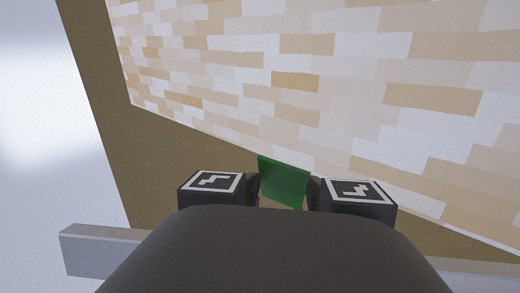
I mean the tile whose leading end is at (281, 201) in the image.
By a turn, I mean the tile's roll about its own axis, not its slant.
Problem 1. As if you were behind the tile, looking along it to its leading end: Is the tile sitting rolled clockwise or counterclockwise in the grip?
clockwise
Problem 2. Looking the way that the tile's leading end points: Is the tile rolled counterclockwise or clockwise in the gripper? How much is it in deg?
clockwise, 18.2°
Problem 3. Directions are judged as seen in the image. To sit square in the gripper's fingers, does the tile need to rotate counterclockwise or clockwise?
counterclockwise
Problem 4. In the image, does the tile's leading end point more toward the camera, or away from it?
away
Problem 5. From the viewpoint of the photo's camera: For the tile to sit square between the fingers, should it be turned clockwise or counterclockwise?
counterclockwise
